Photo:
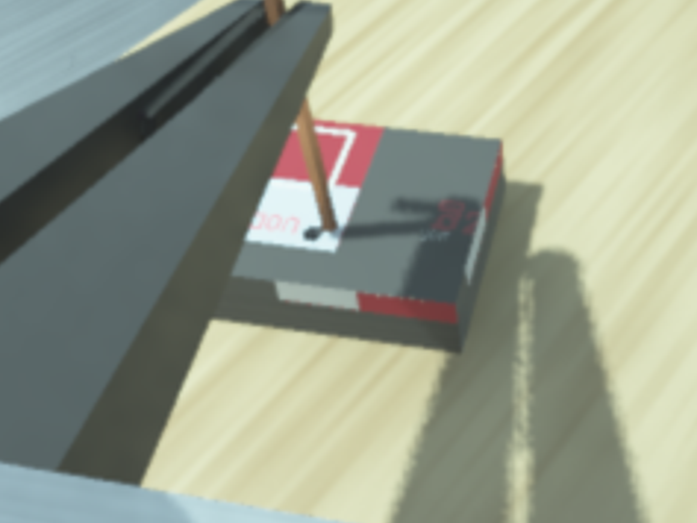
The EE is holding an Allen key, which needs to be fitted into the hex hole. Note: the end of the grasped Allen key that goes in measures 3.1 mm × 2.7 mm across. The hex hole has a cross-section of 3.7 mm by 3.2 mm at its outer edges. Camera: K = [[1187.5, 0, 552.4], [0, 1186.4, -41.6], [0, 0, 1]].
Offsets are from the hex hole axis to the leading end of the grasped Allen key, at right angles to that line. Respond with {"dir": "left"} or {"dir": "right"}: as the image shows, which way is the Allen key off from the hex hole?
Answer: {"dir": "right"}
